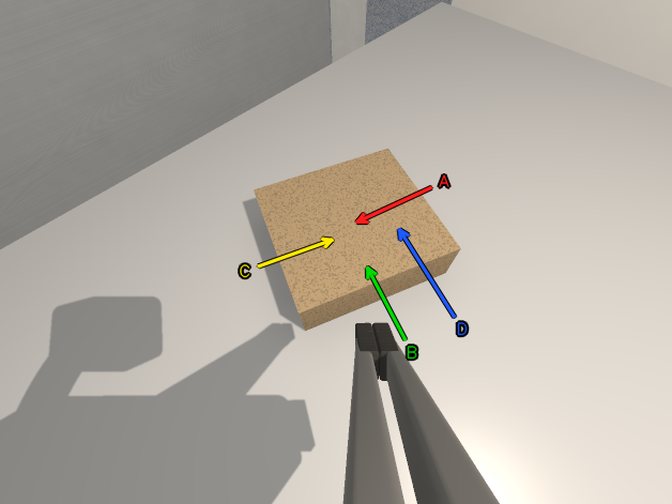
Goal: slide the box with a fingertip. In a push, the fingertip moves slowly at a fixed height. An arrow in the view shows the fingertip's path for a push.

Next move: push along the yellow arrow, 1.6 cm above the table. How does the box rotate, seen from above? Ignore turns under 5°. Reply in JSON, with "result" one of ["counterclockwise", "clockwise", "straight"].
{"result": "straight"}
